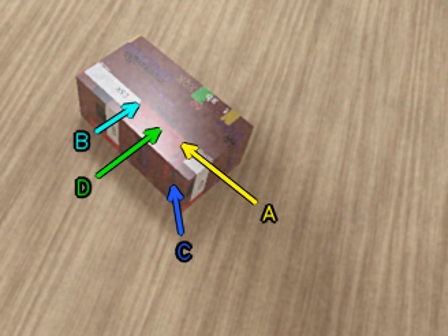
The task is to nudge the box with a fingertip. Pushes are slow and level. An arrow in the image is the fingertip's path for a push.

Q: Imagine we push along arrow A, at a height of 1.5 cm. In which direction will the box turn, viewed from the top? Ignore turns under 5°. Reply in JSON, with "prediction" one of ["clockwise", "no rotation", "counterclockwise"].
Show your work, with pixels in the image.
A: The push goes from (255, 202) to (184, 145).
In the image, it goes mostly left.
The center of mass is at (160, 120). Projected to the push's height, it's at (159, 126).
The push's line passes through the center of mass.
Pushing left, through the center of mass, slides it with almost no turn.
Answer: {"prediction": "no rotation"}
